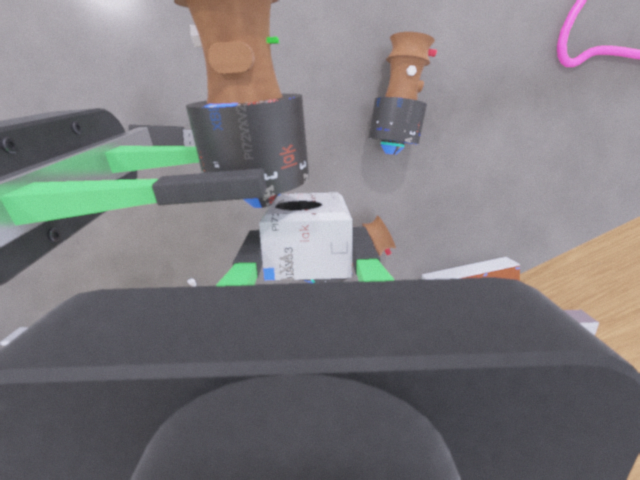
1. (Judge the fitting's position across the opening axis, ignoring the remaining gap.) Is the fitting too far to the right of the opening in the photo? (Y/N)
N
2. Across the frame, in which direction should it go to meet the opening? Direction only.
right
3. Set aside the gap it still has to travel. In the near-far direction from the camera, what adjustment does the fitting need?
Move it farther from the camera.
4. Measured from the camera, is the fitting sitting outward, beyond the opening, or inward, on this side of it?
Inward
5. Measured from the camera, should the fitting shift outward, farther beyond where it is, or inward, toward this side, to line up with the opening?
Outward
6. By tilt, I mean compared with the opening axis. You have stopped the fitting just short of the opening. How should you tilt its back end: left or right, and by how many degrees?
Right, 3.6°
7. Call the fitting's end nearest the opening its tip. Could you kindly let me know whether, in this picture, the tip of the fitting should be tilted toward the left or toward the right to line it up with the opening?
The tip should be tilted toward the left.
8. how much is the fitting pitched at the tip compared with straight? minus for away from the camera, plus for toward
-8.9°
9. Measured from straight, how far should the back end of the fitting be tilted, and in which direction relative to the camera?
8.9°, away from the camera
